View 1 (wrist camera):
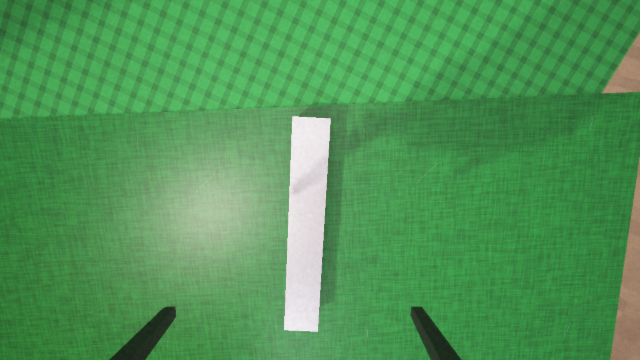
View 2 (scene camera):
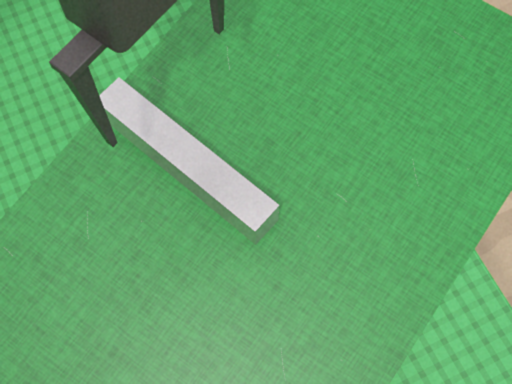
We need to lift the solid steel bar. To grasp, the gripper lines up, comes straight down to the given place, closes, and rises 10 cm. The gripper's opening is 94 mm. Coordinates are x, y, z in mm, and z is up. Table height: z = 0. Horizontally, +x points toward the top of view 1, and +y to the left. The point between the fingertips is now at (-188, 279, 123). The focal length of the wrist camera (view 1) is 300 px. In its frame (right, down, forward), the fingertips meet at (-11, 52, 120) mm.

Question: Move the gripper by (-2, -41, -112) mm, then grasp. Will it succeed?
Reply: No.

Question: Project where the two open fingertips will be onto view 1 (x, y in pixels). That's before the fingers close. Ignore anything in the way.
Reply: (298, 224) and (420, 224)

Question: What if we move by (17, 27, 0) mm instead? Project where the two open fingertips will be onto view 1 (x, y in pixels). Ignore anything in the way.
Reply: (103, 272) and (345, 272)

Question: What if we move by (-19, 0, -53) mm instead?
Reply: (221, 285) and (381, 285)

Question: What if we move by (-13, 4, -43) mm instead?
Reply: (207, 285) and (379, 285)

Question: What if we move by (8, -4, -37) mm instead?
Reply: (216, 253) and (398, 253)
